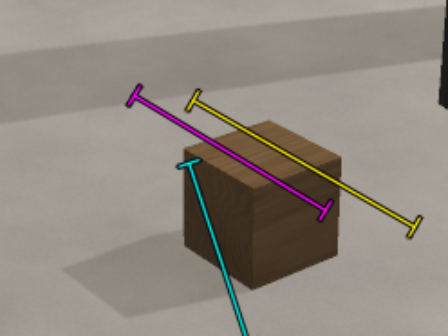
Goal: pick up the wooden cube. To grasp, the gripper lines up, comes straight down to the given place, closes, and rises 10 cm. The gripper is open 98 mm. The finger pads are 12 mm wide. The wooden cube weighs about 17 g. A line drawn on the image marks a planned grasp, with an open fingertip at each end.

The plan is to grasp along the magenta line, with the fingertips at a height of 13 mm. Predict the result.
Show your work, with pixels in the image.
Open fingertips: (134, 95) and (325, 210)
Way in: a finger hits the wooden cube at (312, 160).
Answer: A finger hits the wooden cube on the way in.
